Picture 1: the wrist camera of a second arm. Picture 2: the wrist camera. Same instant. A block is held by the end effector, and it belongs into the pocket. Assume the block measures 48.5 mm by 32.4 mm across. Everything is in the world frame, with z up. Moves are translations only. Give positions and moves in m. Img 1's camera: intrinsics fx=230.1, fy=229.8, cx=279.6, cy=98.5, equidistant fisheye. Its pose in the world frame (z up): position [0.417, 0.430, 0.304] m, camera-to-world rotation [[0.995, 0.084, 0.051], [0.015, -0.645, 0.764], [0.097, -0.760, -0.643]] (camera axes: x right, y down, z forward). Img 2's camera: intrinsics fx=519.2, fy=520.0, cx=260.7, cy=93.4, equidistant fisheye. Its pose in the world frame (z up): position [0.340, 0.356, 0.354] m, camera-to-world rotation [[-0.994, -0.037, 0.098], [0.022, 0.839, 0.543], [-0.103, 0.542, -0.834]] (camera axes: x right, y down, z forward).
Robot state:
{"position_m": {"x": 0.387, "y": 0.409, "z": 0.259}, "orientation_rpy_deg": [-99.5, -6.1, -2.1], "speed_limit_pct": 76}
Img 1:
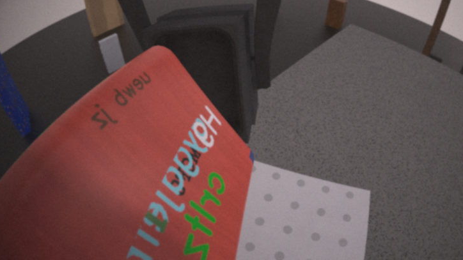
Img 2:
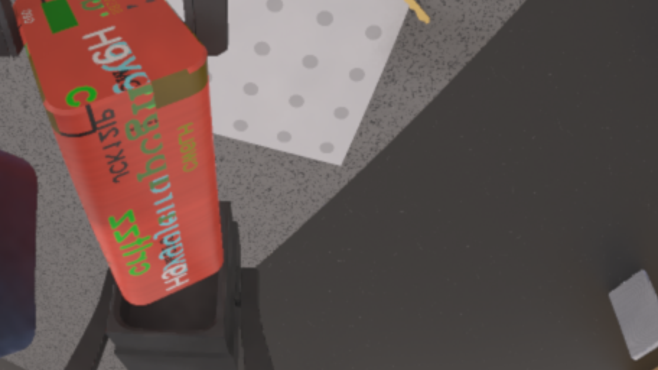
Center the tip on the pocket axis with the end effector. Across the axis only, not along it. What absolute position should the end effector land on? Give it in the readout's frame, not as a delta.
{"x": 0.385, "y": 0.409, "z": 0.257}
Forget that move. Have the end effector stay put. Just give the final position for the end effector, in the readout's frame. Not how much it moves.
{"x": 0.387, "y": 0.409, "z": 0.259}
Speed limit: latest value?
76%
